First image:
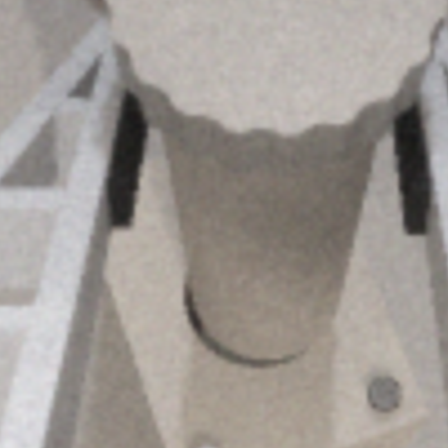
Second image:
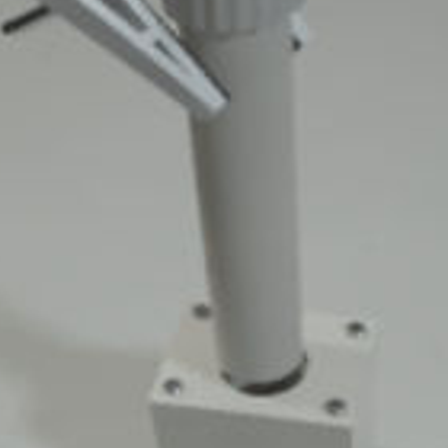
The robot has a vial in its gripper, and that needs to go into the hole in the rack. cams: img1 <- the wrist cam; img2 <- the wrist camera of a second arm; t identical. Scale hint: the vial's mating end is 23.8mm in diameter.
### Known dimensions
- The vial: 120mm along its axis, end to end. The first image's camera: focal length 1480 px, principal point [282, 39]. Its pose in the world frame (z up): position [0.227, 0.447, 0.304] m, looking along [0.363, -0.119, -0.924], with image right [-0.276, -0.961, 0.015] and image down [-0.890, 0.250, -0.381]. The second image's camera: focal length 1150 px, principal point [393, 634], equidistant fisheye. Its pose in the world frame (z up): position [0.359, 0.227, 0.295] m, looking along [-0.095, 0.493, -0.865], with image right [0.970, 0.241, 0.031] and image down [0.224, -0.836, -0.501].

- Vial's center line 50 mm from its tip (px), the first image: [269, 200]
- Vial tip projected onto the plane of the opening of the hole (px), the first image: [266, 294]
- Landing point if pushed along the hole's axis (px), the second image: [260, 366]
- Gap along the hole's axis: 5 mm
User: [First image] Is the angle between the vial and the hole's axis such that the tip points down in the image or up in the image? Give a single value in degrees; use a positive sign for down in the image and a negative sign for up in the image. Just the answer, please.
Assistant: 0
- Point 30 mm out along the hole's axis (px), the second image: [258, 284]
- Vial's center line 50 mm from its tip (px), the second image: [248, 210]
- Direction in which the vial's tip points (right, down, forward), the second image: [-0.03, 0.50, 0.86]
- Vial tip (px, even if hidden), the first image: [266, 286]
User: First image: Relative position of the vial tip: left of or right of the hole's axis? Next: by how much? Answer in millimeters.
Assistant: Right, 1 mm
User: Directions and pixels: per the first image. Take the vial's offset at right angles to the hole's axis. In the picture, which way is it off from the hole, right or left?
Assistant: right
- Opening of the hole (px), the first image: [258, 292]
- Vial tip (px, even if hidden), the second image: [259, 353]
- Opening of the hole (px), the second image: [264, 364]
